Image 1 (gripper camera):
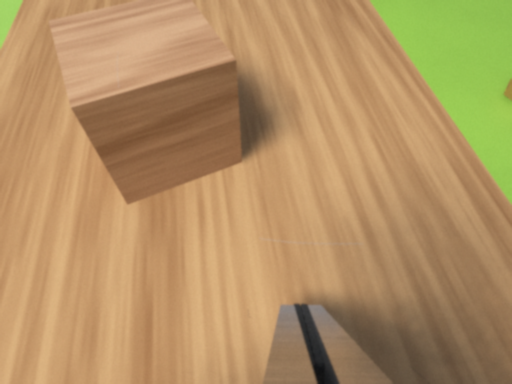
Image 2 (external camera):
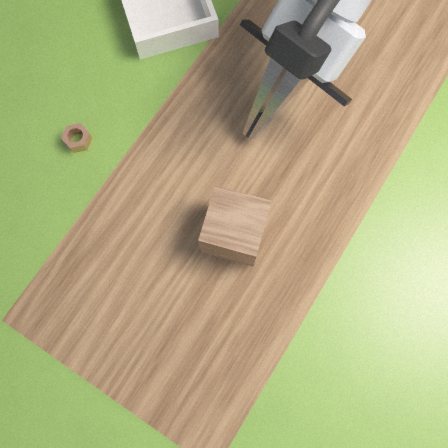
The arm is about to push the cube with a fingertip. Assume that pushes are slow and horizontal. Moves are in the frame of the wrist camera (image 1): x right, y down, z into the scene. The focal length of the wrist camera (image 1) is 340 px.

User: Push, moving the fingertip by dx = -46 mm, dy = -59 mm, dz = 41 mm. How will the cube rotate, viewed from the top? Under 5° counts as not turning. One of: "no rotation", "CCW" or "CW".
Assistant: no rotation
